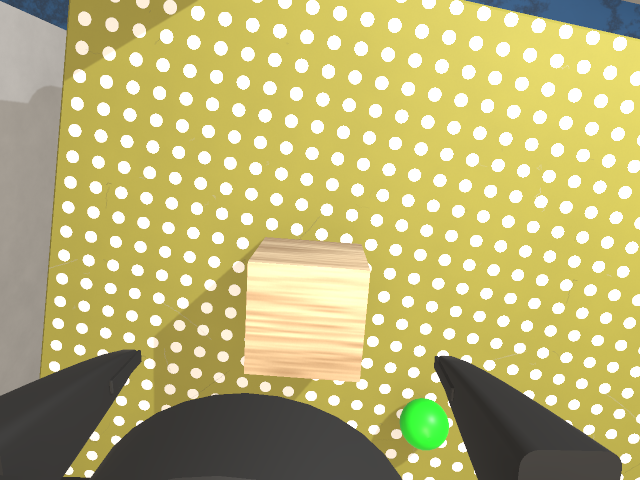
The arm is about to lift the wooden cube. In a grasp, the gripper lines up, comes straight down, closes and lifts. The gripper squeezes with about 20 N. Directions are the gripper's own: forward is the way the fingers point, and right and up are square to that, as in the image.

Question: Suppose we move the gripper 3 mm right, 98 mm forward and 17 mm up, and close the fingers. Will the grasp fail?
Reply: No.

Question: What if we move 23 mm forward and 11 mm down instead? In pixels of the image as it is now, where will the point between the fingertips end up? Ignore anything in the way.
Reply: (292, 356)

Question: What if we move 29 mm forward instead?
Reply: (293, 326)

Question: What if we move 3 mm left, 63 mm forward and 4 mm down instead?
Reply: (293, 308)

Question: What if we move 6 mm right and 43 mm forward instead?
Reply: (309, 314)

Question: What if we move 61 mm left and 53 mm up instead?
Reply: (108, 212)

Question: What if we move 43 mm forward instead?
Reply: (295, 315)

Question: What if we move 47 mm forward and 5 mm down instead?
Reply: (296, 321)
